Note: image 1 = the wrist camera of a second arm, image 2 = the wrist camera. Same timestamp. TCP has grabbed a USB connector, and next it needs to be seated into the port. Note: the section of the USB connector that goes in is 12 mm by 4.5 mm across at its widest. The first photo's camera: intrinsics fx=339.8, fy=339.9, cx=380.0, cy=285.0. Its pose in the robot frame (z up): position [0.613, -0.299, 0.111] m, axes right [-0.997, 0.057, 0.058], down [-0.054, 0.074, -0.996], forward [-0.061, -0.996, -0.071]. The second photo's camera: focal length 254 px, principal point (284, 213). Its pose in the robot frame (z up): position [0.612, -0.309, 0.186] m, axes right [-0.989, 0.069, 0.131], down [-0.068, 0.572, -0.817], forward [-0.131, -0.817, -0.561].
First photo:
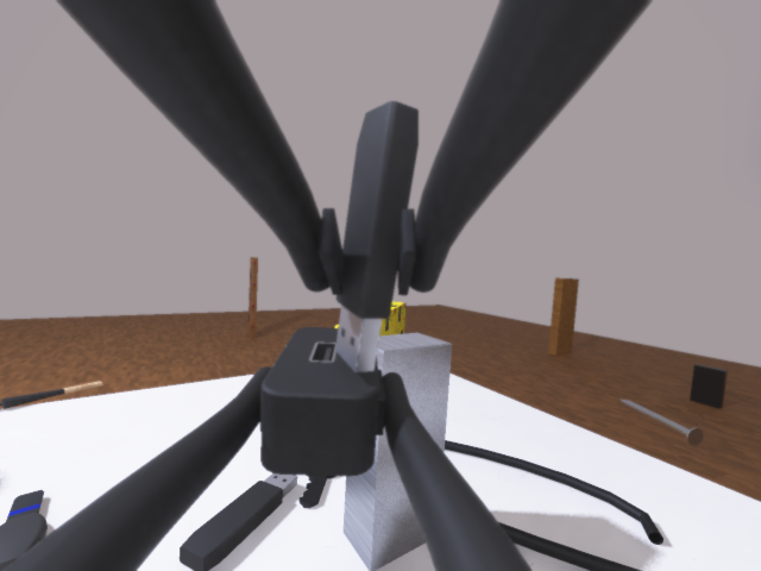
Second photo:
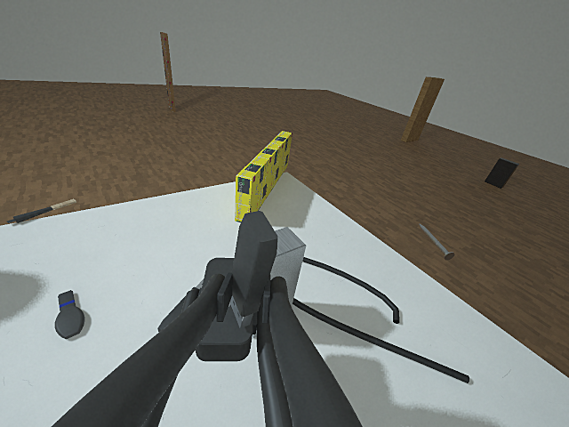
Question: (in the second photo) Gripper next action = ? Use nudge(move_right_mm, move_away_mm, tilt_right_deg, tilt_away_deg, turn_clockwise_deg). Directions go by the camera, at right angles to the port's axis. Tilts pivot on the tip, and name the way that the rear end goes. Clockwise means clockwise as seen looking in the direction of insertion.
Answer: nudge(-6.7, 11.4, -5, 1, 25)
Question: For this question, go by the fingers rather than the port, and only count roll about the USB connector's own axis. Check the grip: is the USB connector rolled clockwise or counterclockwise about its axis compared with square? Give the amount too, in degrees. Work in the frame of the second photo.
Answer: Counterclockwise, 28°
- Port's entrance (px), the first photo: (324, 351)
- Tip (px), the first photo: (353, 360)
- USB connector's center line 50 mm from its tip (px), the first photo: (388, 124)
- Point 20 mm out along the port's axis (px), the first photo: (327, 274)
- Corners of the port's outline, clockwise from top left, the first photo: (318, 342), (335, 343), (331, 361), (311, 360)
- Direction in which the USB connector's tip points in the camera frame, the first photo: [-0.15, 0.97, 0.18]
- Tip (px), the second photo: (239, 313)
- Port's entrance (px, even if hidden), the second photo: (224, 293)
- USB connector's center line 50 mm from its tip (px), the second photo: (259, 231)
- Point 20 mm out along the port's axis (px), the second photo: (224, 266)
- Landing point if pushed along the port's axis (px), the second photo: (239, 316)
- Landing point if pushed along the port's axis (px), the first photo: (352, 370)
